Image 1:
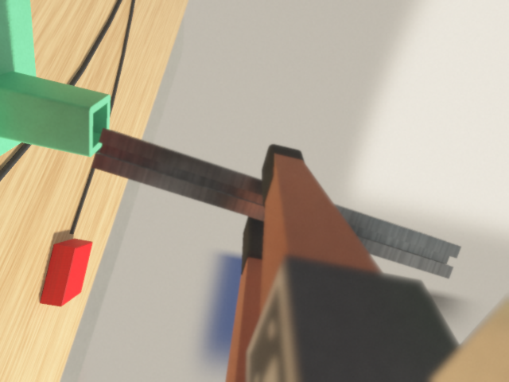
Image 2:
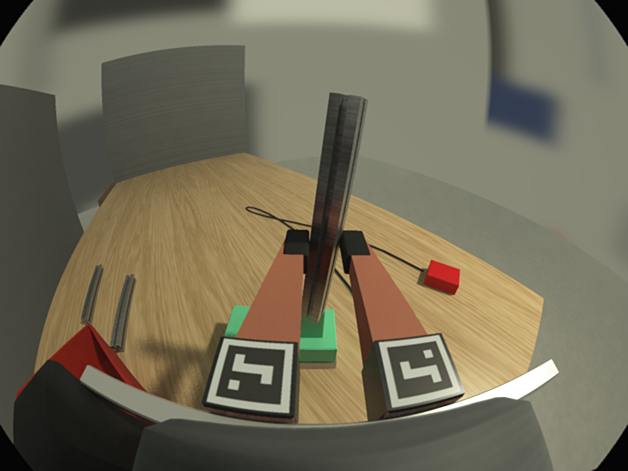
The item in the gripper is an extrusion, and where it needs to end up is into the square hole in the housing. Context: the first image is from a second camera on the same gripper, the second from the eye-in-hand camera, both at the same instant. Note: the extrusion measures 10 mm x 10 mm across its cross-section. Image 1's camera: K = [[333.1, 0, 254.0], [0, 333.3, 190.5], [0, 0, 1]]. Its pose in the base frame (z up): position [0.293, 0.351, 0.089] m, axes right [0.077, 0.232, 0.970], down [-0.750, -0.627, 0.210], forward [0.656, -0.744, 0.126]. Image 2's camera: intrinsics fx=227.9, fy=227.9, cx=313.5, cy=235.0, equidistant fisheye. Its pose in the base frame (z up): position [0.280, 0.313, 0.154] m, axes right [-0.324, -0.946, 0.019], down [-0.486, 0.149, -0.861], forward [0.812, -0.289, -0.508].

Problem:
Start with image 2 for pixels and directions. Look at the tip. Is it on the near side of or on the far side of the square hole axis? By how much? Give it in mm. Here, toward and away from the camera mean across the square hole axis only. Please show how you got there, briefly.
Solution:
Image 2: tip at [312, 313], square hole at [312, 302]
Image 1: tip at [103, 148], square hole at [100, 125]
Let g be the gap along the axis, d the offset away from image 2's camera, and s the offset to the right in image 2
s ≈ 0.0 mm
In image 2 it looks -5.9 mm out along the axis: 0.68 g + 0.74 d = -5.9
In image 1 it looks 1.7 mm out along the axis: 0.95 g + 0.3 d + 0.13 s = 1.7
Solving: g = 6.1 mm, d = -13.5 mm
Answer: 13.5 mm to the near side
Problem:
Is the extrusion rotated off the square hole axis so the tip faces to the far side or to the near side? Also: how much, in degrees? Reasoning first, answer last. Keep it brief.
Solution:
If it were straight, the extrusion would be seen about 40° from end-on
It's seen about 39° from end-on
Its tail end leans 40 - 39 = 1° to the near side, so its tip points to the far side
Answer: 1 deg to the far side
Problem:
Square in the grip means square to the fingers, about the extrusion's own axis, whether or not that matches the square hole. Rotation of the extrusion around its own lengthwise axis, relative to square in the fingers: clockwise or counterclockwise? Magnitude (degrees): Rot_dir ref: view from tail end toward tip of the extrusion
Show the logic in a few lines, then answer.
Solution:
Across its tip, its midline runs from [304, 309] to [321, 317]
Square in the fingers, that would run from [303, 312] to [321, 314]
So it's rolled about 25° clockwise
Answer: 25 deg clockwise
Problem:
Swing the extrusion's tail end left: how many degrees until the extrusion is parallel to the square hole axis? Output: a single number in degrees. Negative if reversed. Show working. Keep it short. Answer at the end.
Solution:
Tip at [312, 313]
50 mm back along its center line: [327, 233]
If it were straight, that would be at [314, 231]
The difference has a component of 12.7 px right
At about 2.52 px/mm, that's 12.7 / 2.52 = 5.0 mm
Its tail end leans asin(5.0 / 50) = 6° that way, so its tip points left
Answer: 6
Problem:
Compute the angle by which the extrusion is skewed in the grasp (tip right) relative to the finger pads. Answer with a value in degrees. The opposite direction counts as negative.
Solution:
-6
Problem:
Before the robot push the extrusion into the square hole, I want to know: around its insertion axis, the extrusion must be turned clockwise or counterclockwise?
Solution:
Counterclockwise
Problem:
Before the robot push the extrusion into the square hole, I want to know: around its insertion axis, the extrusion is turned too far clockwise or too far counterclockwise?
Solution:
Too far clockwise
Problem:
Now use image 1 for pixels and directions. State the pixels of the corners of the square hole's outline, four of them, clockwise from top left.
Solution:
[92, 113], [107, 102], [106, 135], [92, 148]
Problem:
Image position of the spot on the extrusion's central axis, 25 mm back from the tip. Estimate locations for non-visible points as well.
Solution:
[198, 178]
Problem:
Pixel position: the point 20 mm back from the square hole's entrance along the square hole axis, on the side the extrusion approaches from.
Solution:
[169, 140]
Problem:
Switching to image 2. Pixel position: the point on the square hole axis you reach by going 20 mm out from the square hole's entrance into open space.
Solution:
[313, 277]
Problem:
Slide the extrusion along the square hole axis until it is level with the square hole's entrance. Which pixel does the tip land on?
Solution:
[312, 320]
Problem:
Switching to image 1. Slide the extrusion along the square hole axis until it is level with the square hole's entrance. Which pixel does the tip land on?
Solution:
[78, 142]
